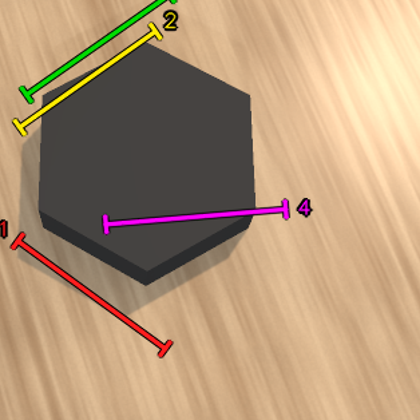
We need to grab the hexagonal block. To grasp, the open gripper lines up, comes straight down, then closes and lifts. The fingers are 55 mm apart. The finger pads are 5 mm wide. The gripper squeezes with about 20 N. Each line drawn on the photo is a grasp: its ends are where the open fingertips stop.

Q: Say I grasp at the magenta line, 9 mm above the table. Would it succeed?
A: No.
